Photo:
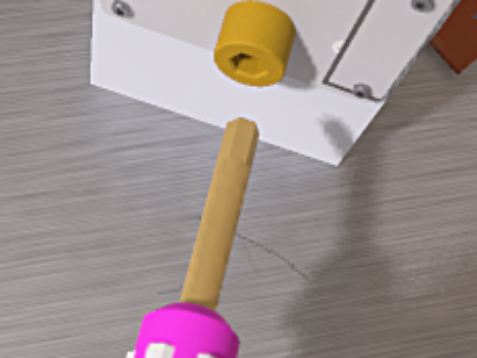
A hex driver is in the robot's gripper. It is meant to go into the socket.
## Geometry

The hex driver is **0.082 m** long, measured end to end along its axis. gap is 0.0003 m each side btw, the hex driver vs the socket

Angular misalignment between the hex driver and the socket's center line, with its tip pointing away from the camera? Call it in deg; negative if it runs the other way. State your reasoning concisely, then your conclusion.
If it were straight, the hex driver would be seen about 62° from end-on
It's seen about 54° from end-on
Its tail end leans 62 - 54 = 8° closer to the camera, so its tip points farther from the camera
Final answer: 8
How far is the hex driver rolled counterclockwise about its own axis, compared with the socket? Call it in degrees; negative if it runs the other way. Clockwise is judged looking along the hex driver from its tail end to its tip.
-3
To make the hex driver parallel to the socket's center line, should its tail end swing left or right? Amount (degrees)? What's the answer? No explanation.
Left, 1°
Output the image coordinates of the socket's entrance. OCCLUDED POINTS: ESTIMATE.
[248, 66]
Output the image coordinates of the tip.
[243, 126]
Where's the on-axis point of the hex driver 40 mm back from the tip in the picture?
[197, 307]
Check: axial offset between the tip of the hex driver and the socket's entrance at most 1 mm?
No
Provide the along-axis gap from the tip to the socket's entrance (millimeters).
13.4 mm
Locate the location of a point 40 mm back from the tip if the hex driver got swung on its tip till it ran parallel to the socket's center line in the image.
[189, 316]
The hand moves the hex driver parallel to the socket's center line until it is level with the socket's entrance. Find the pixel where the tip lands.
[261, 66]
